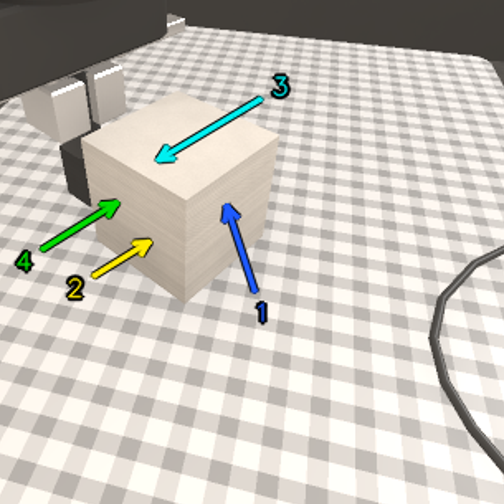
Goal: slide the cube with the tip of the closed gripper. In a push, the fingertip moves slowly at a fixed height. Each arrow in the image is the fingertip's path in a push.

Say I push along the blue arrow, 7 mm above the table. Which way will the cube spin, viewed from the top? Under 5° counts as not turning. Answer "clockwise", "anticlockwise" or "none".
anticlockwise
